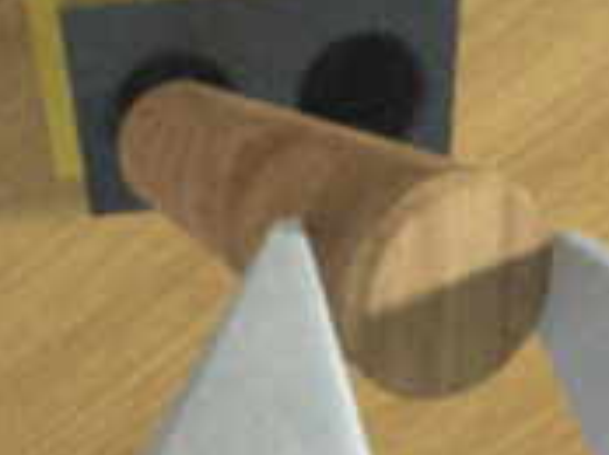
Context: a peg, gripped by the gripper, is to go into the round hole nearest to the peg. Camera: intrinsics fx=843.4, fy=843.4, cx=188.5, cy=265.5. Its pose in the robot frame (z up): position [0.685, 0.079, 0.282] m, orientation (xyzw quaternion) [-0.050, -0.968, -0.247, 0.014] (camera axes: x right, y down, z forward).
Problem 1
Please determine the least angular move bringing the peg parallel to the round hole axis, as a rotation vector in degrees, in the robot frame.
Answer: [-8, 17, 0]
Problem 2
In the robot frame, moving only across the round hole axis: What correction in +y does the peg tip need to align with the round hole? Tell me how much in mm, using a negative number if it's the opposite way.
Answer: -2
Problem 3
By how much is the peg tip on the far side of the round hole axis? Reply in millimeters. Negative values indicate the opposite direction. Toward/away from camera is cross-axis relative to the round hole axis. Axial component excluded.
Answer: 2
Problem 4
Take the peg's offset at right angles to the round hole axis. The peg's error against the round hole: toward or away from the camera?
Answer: Away
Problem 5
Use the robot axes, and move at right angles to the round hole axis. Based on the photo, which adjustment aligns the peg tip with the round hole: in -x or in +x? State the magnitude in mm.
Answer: 0 mm
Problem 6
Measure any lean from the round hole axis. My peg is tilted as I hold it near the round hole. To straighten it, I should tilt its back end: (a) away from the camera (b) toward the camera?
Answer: a
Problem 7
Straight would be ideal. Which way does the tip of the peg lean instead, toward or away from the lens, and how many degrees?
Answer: Away from the lens, 8°
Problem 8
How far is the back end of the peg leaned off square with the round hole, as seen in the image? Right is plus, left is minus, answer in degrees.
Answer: 17°
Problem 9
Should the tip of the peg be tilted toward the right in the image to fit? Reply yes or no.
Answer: yes
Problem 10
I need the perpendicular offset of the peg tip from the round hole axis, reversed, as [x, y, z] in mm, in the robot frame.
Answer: [-0.1, -2.3, 0.0]
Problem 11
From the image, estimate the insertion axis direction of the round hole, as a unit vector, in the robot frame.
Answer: [0.00, 0.00, -1.00]
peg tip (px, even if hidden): (177, 145)
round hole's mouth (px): (175, 119)
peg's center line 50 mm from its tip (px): (263, 190)
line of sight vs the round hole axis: 19°
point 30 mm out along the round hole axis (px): (180, 164)
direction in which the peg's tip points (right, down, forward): [-0.33, -0.29, 0.90]
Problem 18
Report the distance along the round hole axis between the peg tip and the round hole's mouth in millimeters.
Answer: Unclear at this size: roughly 1 to 23 mm. A closer look would help.
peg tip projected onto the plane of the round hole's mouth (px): (175, 128)
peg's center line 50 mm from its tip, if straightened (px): (188, 240)
